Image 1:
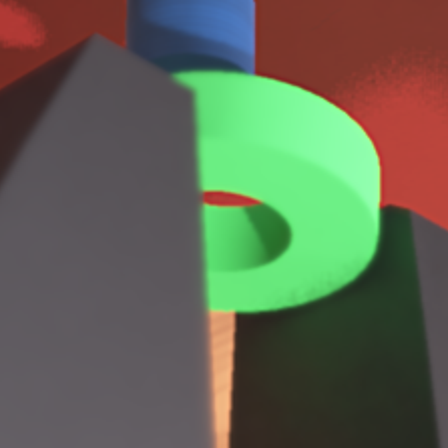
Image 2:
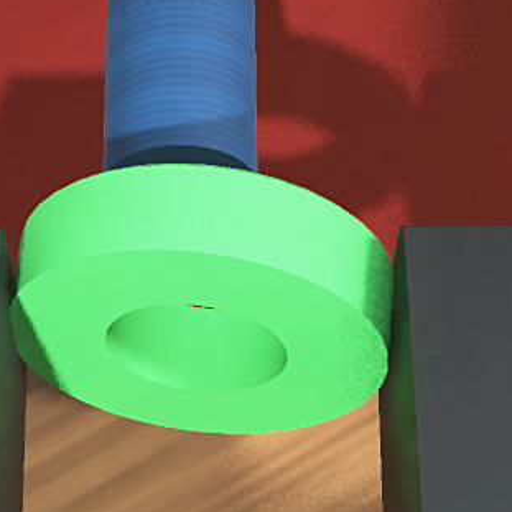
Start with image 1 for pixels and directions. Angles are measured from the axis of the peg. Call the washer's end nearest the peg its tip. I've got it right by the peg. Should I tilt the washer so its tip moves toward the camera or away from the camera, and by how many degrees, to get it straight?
Tip toward the camera, 5°

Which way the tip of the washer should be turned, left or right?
It should be turned to the left.

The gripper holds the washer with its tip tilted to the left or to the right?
The tip is tilted to the right.

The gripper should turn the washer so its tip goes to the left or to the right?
So the tip goes to the left.

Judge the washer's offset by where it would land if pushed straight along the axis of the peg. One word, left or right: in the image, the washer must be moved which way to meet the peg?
left

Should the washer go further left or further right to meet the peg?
left
